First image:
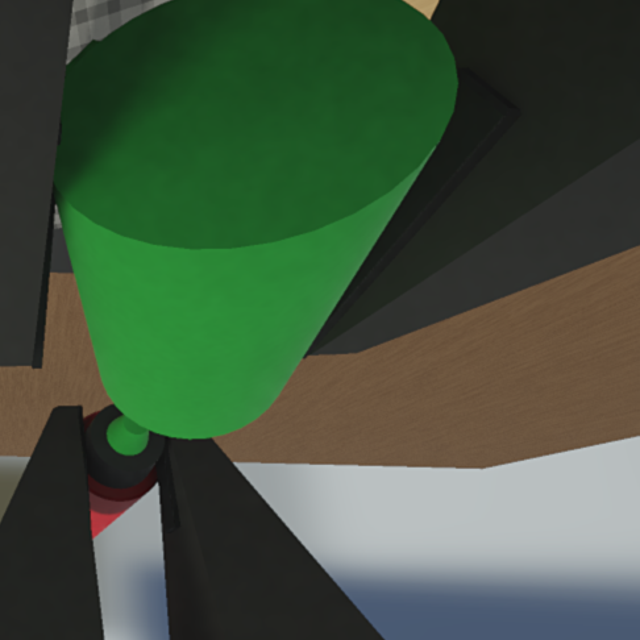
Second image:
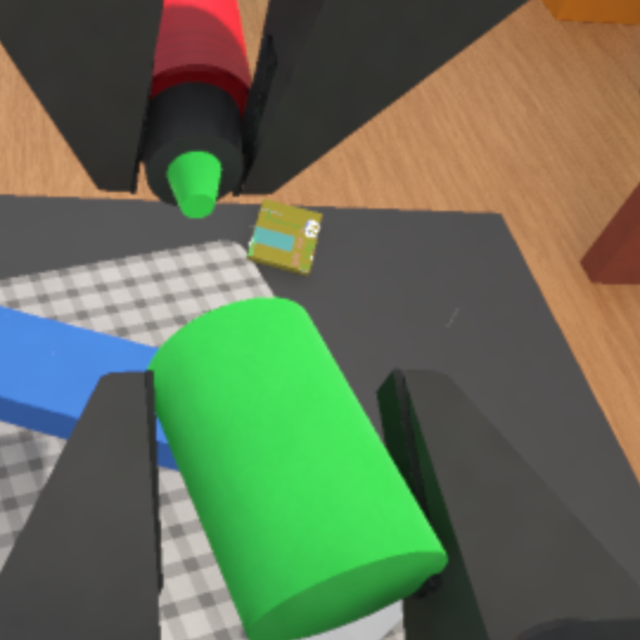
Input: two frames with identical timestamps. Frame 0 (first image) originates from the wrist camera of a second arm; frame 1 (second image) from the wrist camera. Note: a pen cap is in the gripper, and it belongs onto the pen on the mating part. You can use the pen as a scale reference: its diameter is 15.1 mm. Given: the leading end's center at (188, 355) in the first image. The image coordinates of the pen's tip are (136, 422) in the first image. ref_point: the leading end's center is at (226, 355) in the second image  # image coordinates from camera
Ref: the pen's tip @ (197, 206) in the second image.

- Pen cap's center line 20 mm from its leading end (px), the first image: (204, 233)
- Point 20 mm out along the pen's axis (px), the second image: (210, 322)
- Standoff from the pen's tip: 26.5 mm
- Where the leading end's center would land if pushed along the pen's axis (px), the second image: (207, 194)
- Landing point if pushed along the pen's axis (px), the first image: (132, 434)

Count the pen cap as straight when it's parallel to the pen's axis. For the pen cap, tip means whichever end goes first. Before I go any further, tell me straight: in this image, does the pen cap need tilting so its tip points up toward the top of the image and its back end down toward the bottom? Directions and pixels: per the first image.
No

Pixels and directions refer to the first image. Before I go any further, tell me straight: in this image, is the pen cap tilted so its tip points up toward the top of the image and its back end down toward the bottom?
Yes

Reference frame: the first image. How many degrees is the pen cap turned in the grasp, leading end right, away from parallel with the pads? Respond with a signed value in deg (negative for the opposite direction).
16

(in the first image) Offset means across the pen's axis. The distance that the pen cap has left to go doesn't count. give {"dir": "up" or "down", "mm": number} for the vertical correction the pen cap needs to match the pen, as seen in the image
{"dir": "up", "mm": 2.3}

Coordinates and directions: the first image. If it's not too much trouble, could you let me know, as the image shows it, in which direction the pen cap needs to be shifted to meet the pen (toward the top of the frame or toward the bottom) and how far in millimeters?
Toward the top of the frame, 2.3 mm
